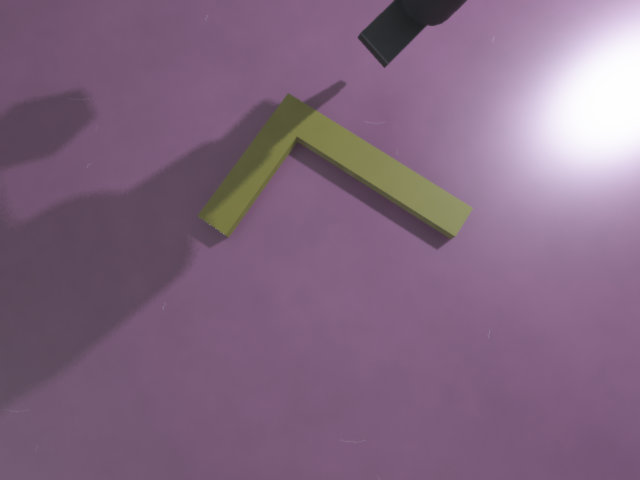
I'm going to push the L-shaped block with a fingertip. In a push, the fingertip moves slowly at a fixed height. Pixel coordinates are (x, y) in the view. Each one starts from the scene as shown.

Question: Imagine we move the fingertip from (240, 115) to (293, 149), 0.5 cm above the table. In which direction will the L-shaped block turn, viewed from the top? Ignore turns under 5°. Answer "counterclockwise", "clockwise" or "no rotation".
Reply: no rotation

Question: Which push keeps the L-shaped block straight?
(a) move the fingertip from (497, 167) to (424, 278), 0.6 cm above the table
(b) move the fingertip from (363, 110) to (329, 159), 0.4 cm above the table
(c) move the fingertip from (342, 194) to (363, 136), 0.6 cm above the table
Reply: (b)

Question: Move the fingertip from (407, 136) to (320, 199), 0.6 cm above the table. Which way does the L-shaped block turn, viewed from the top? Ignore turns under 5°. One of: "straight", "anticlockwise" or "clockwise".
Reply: clockwise

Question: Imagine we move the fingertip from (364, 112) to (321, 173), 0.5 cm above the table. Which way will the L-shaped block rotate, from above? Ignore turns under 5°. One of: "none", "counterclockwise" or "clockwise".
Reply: none

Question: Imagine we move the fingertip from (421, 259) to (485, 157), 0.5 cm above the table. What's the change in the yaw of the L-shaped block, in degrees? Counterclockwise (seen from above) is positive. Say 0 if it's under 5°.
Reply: 27

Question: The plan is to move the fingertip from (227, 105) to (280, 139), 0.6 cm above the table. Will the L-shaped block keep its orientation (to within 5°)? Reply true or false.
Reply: true

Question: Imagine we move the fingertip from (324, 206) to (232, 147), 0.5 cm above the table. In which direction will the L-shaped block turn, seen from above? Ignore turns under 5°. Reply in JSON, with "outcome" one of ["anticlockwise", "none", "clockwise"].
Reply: {"outcome": "clockwise"}

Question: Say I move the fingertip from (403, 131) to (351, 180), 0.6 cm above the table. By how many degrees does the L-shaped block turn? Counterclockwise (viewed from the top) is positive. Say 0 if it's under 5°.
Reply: -15

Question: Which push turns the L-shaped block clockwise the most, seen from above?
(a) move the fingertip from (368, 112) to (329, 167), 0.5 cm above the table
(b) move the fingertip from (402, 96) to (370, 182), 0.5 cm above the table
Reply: (b)

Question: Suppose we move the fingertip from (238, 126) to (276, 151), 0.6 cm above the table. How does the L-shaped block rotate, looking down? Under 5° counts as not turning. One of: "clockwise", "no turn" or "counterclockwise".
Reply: no turn

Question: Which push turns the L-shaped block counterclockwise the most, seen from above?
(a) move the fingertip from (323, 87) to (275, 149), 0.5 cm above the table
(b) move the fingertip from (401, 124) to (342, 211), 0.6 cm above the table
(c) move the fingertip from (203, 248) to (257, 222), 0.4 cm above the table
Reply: (a)
